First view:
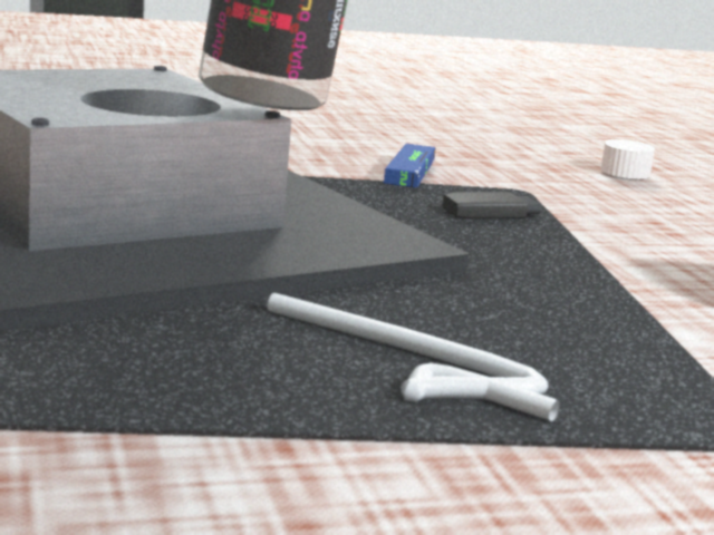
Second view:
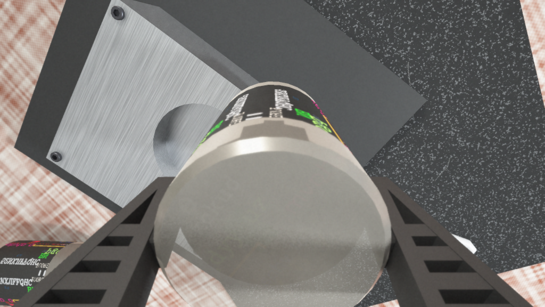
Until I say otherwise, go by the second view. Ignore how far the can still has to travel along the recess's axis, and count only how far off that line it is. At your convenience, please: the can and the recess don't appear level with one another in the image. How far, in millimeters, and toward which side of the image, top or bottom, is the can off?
Toward the top, 14 mm
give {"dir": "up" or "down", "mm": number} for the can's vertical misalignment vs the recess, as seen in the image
{"dir": "up", "mm": 14}
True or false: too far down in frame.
False
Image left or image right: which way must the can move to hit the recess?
Image left
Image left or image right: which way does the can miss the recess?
Image right
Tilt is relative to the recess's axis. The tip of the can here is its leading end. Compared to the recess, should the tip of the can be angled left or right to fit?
Right.
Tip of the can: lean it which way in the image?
Right
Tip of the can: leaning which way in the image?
Left
